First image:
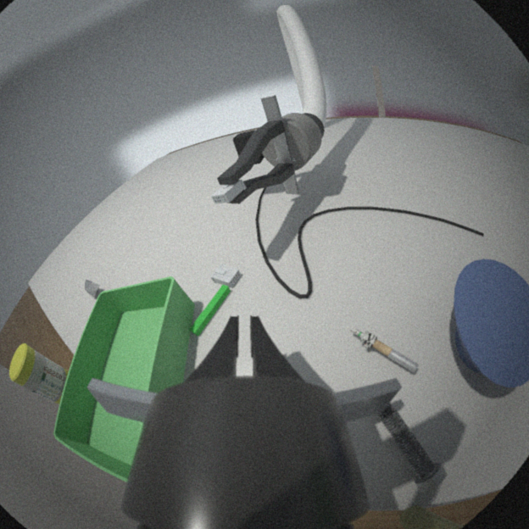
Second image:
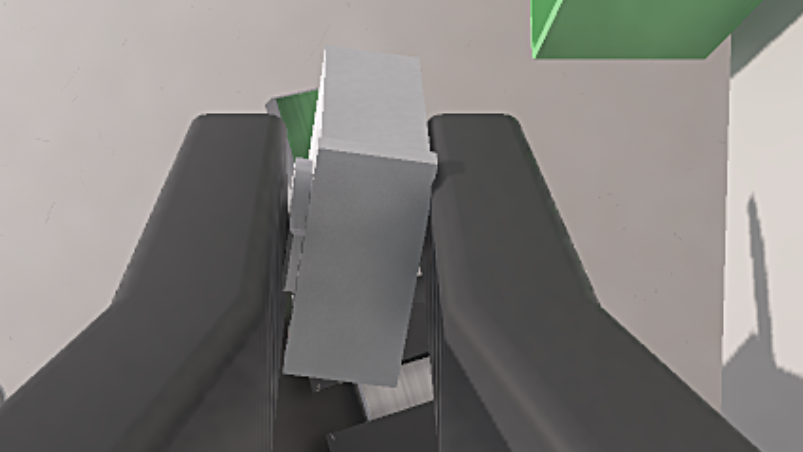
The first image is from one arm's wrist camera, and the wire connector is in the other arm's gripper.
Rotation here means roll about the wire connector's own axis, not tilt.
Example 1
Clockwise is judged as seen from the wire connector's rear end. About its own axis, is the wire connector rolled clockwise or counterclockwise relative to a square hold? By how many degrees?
clockwise, 9°
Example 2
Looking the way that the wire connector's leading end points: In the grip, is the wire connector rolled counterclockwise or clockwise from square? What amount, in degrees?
clockwise, 9°
